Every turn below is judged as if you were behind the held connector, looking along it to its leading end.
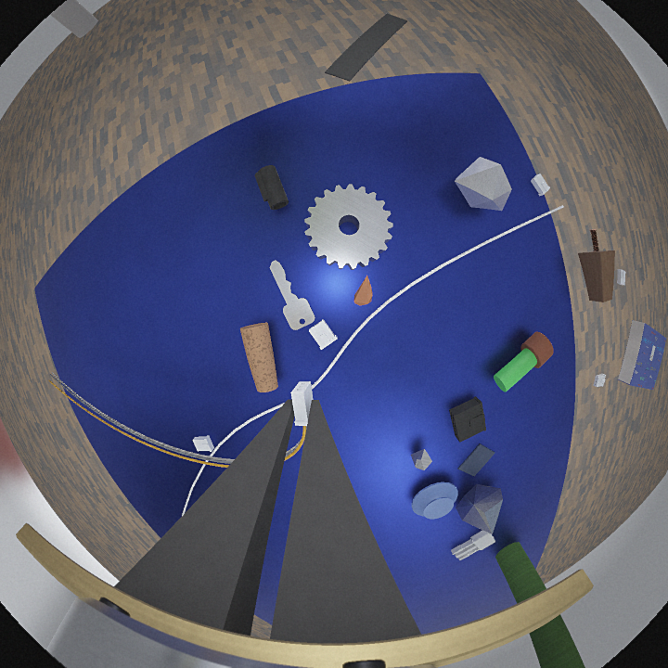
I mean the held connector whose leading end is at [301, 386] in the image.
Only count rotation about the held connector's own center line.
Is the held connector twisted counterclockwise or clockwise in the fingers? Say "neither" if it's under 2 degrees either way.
Counterclockwise
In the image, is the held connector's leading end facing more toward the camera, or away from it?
Toward
